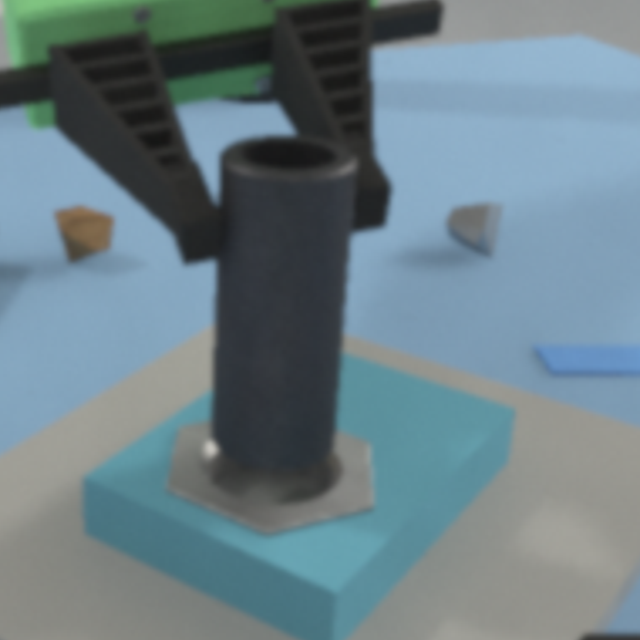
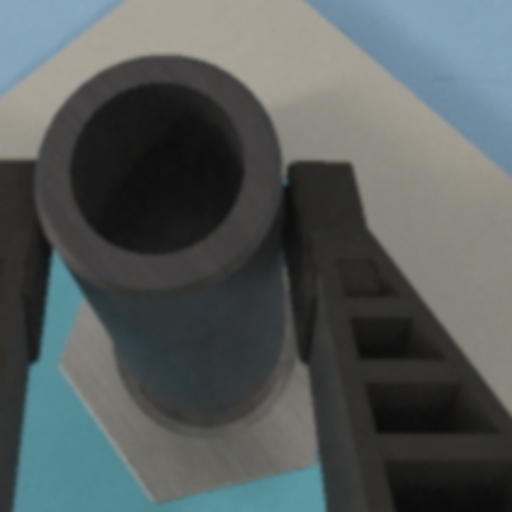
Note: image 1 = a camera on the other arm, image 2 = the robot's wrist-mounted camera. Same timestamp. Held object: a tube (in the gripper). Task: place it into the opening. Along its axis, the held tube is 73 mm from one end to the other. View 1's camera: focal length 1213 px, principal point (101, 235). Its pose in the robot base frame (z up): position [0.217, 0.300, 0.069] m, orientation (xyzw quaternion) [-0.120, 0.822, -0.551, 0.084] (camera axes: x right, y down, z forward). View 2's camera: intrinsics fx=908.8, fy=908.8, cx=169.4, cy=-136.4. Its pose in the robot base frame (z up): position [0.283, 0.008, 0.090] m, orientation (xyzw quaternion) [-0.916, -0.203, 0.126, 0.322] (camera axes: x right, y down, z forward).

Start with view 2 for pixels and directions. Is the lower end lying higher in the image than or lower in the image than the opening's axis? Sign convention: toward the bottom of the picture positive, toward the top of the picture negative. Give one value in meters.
-0.0001
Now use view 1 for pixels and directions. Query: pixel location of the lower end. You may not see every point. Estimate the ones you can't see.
(272, 435)
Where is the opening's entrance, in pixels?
(270, 463)
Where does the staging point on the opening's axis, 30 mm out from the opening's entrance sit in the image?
(276, 356)
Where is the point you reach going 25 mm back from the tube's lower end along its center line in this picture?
(277, 345)
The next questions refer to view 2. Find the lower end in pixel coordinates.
(201, 319)
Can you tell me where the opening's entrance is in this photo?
(204, 330)
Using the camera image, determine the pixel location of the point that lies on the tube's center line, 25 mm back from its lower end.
(190, 279)
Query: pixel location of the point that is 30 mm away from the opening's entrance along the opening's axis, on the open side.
(191, 284)
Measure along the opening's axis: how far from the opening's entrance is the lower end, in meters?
0.0080 m
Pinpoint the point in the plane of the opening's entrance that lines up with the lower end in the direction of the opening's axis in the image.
(204, 329)
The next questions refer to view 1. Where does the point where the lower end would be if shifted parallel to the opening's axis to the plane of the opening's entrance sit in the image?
(270, 463)
